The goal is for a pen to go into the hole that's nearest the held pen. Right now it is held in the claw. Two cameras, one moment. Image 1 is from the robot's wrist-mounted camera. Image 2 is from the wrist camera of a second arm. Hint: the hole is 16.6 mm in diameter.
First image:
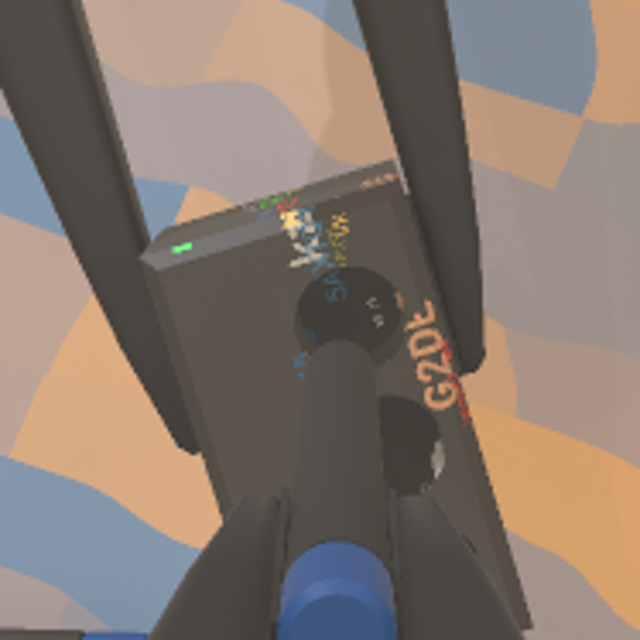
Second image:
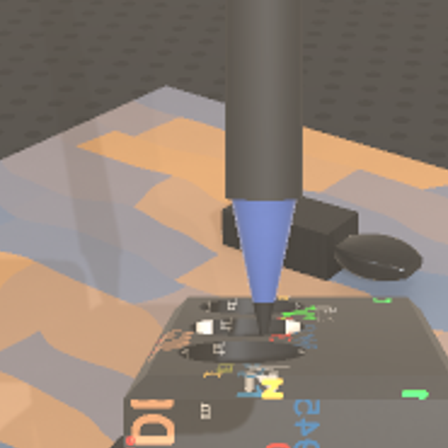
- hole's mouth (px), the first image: (350, 322)
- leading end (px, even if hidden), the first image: (340, 353)
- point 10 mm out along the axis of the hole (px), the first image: (350, 332)
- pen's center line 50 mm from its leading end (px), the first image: (339, 423)
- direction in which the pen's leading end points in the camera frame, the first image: [0.02, -0.17, 0.99]
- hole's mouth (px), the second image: (241, 351)
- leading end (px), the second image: (263, 335)
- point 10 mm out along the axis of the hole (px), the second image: (241, 273)
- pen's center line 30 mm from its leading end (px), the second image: (263, 101)
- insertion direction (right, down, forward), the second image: [0.00, 0.99, 0.16]
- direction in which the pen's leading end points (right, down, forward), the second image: [0.00, 0.99, 0.14]
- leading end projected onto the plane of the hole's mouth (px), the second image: (263, 346)
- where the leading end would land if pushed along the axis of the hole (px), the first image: (340, 351)
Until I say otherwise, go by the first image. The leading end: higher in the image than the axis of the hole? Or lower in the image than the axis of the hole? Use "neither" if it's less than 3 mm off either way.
lower
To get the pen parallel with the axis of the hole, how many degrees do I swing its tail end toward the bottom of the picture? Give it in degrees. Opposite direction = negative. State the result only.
-1
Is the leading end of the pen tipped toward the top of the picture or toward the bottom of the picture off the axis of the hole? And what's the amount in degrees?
up, 1°
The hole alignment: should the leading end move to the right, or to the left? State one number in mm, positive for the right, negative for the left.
1.5
